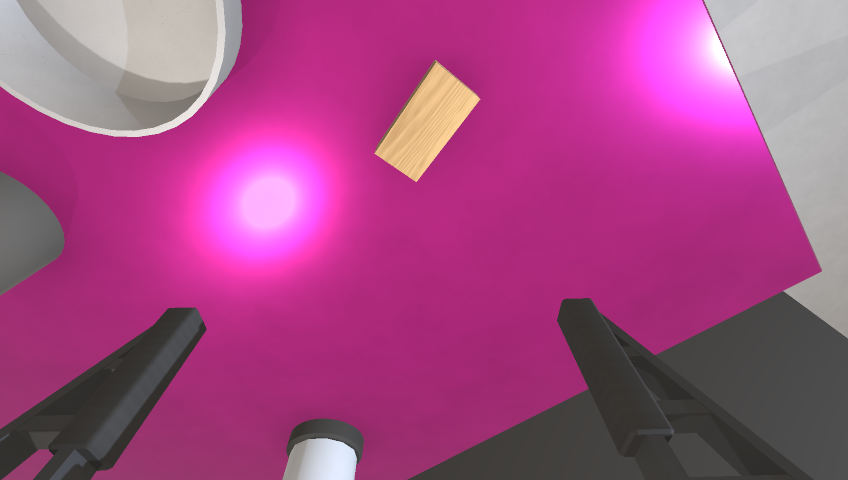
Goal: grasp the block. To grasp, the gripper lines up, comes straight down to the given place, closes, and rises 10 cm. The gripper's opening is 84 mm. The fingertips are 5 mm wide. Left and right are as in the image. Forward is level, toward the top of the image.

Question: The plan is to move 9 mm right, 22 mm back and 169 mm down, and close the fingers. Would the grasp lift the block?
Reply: No

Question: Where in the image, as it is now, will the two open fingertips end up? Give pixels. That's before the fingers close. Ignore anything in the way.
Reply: (356, 163) and (480, 160)
